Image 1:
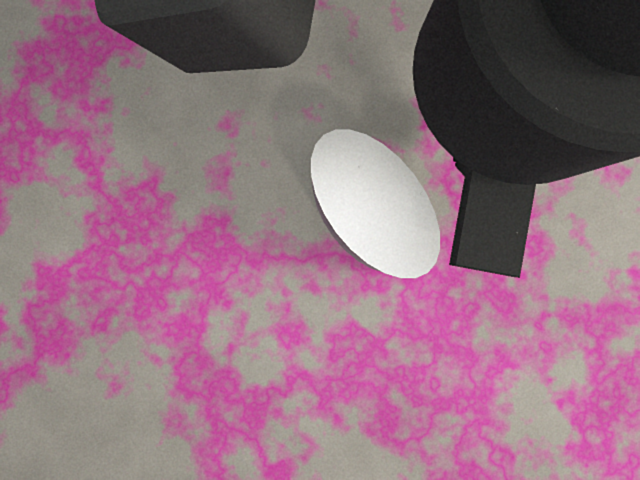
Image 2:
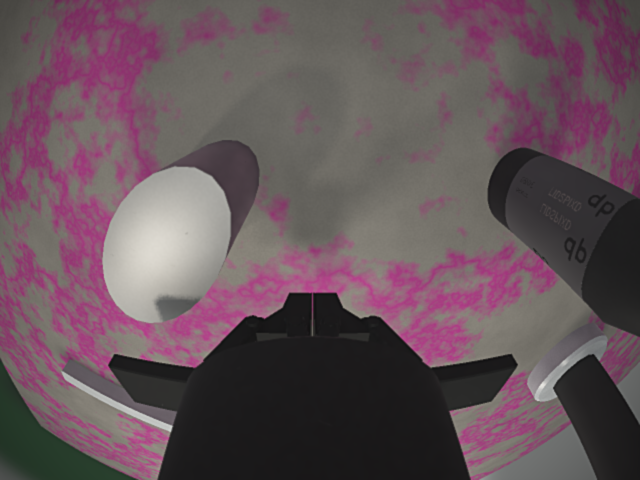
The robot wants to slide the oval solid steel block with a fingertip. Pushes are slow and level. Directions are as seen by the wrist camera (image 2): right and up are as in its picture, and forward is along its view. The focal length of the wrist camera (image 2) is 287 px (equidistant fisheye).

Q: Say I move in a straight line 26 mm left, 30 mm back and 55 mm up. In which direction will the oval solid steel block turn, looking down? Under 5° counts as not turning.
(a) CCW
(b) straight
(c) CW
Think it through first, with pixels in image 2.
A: The push goes from (312, 301) to (231, 148).
In image 2, it goes mostly up.
The center of mass is at (182, 228). Projected to the push's height, it's at (188, 221).
The push's line passes right of the center of mass.
Pushing up, right of the center of mass, turns it counterclockwise.
Answer: a

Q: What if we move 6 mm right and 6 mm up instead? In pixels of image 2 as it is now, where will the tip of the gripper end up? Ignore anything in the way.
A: (326, 286)

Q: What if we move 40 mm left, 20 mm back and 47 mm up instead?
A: (202, 181)
